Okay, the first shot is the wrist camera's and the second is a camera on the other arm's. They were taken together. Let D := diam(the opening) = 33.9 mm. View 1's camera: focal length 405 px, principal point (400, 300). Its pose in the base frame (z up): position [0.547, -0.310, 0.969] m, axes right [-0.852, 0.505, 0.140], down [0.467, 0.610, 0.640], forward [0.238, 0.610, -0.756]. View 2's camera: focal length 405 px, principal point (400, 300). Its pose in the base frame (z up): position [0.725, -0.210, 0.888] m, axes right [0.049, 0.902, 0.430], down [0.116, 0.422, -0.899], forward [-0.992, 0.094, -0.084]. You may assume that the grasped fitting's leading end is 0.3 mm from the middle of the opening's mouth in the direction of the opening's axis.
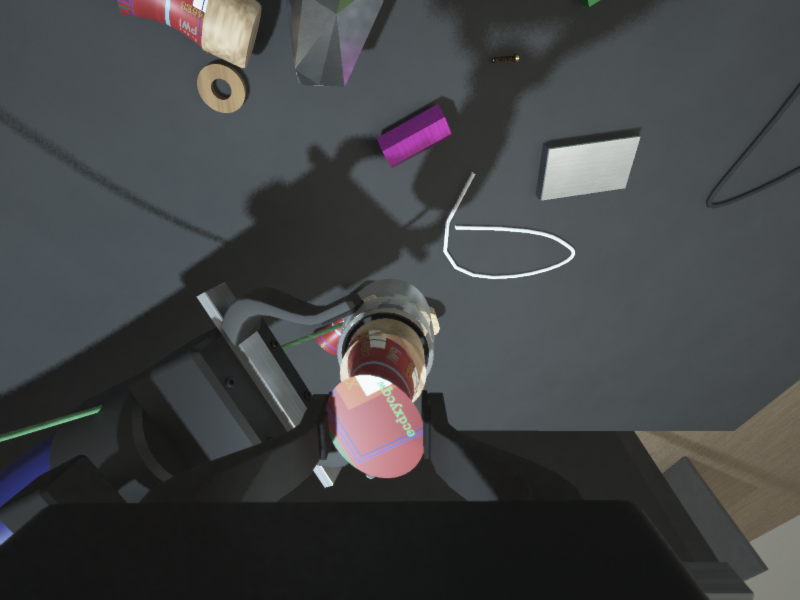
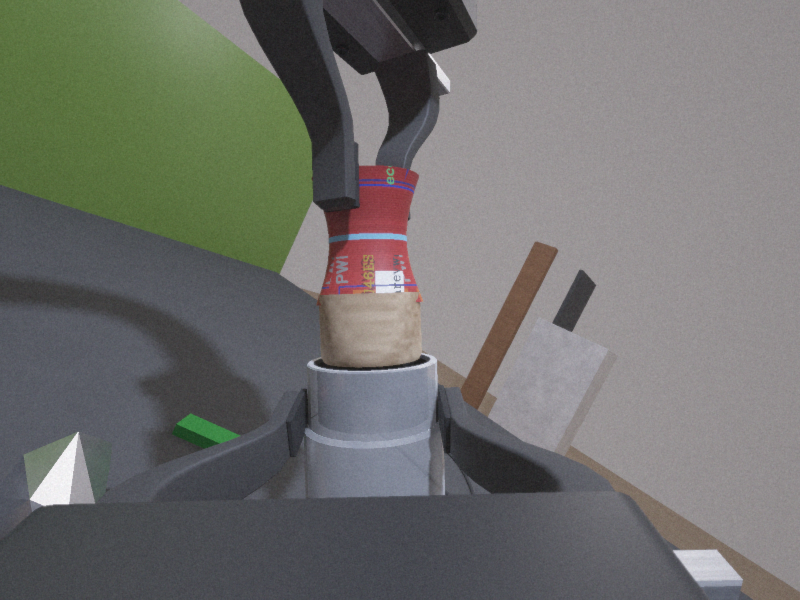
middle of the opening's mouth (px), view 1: (385, 354)
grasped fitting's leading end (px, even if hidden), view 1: (385, 353)
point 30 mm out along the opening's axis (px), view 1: (380, 387)
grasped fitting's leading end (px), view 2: (372, 358)
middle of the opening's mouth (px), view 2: (372, 359)
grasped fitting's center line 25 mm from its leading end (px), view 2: (369, 278)
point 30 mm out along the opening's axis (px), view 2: (369, 262)
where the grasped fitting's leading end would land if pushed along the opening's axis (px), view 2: (372, 359)
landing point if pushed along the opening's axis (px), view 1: (385, 353)
